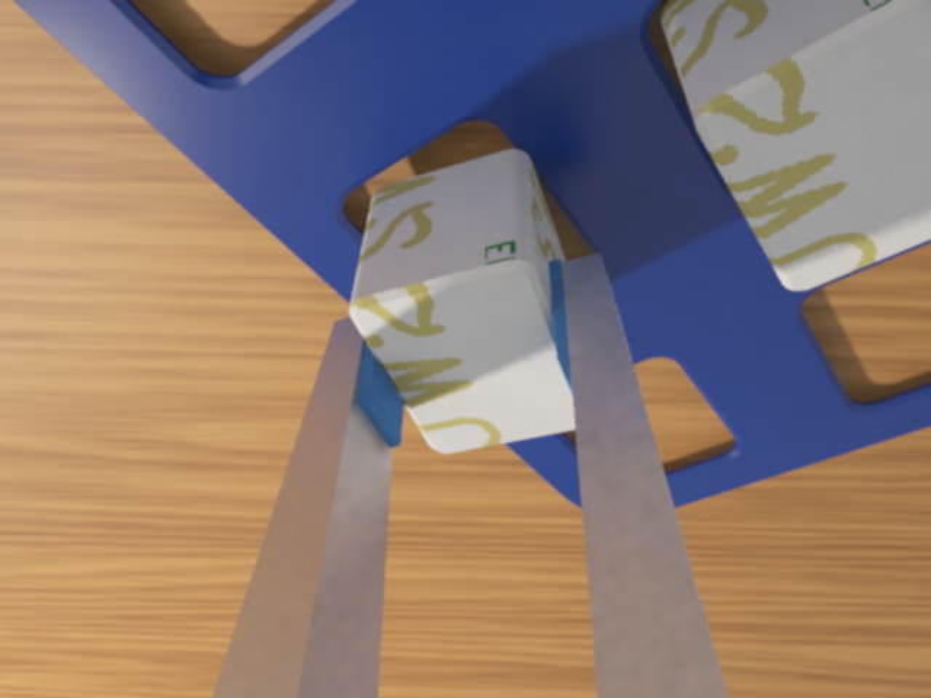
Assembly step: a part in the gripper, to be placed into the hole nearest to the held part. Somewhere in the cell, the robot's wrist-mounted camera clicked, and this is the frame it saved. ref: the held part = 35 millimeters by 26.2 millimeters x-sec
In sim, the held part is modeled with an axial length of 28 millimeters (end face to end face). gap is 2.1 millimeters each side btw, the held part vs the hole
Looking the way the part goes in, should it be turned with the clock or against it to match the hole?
Against it
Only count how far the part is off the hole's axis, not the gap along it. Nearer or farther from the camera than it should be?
farther
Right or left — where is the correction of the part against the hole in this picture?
Left
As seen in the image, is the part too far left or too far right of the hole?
Too far right
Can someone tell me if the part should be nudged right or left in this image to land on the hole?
It should be nudged left.
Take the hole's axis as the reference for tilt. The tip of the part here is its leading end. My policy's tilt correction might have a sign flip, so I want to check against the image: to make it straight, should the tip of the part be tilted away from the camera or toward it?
The tip should be tilted toward the camera.
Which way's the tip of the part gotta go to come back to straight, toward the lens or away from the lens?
Toward
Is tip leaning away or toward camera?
away
